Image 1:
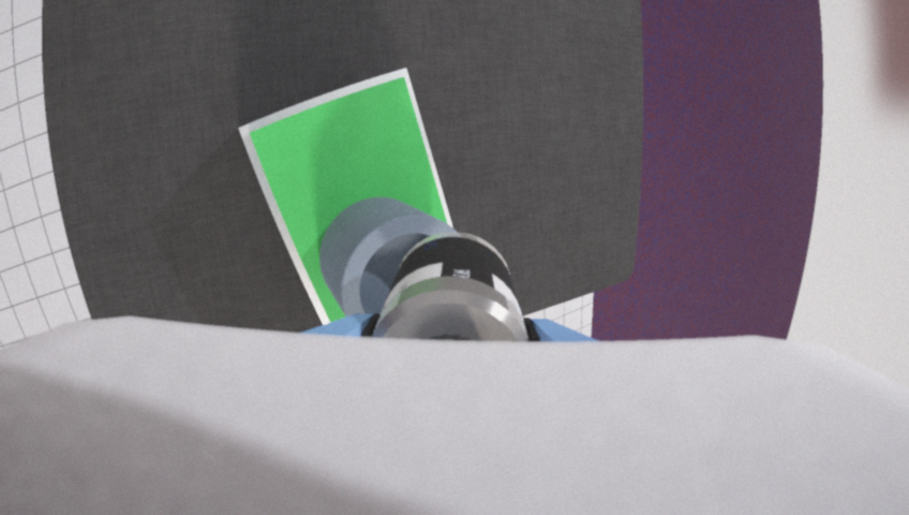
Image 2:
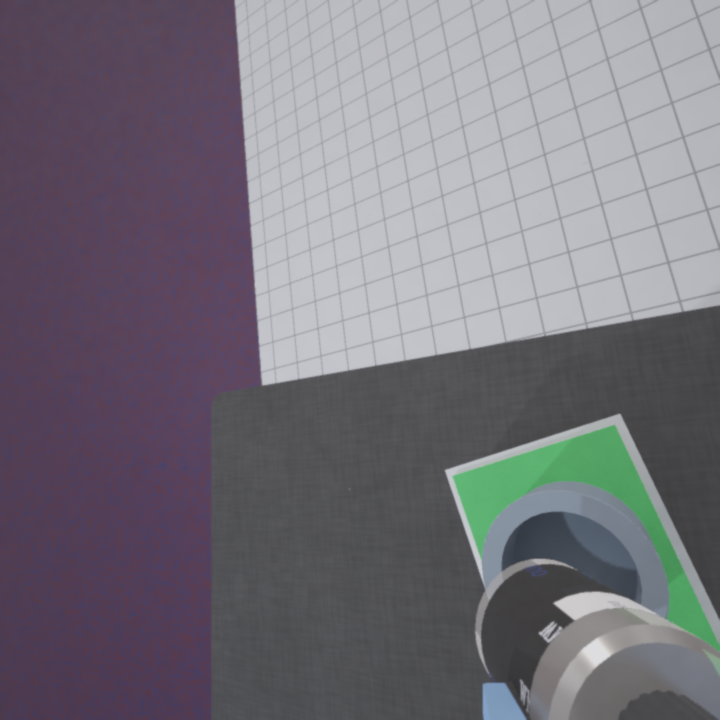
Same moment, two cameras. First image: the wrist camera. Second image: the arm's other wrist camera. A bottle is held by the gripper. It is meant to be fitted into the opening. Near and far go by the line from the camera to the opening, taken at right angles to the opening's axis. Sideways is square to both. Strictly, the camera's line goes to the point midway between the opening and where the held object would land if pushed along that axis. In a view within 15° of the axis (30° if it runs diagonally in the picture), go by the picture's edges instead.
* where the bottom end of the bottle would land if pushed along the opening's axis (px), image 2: [551, 601]

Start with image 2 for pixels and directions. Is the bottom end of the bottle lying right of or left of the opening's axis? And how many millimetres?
left, 1.9 mm

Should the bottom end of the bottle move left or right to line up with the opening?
right
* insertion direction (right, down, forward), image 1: [-0.47, -0.29, 0.84]

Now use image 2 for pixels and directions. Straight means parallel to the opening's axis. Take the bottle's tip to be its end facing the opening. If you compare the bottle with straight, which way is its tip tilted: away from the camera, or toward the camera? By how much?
Away from the camera, 11 degrees
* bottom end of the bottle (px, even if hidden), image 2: [541, 628]
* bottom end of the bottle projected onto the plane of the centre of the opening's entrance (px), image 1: [423, 263]

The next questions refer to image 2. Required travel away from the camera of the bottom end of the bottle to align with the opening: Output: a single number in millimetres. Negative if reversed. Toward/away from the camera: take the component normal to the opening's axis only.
-9.0

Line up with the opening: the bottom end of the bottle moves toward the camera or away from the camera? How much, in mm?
toward, 9.0 mm
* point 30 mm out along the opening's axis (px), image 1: [449, 319]
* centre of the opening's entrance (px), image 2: [566, 577]
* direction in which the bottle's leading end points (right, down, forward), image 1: [0.02, -0.32, 0.95]
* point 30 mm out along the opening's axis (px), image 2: [557, 608]
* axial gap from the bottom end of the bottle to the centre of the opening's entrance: 23.3 mm
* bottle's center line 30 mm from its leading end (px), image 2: [603, 690]
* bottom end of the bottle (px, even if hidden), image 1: [453, 285]
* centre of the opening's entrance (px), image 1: [411, 285]

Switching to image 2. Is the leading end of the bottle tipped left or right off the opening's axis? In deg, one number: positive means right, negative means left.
-27

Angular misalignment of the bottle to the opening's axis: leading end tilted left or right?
left

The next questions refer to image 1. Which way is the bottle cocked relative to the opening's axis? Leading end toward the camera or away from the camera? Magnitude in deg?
away, 22°

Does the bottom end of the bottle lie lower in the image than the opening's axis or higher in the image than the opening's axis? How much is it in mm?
higher, 9.0 mm

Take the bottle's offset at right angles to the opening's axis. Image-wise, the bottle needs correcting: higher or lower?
Lower
